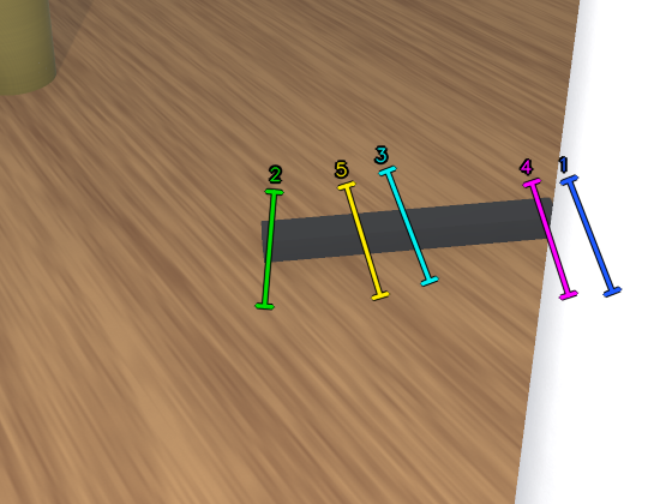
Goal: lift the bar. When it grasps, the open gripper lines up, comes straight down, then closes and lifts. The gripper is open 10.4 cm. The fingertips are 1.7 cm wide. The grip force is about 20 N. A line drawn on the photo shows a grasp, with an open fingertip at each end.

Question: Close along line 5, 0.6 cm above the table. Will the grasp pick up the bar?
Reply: Yes
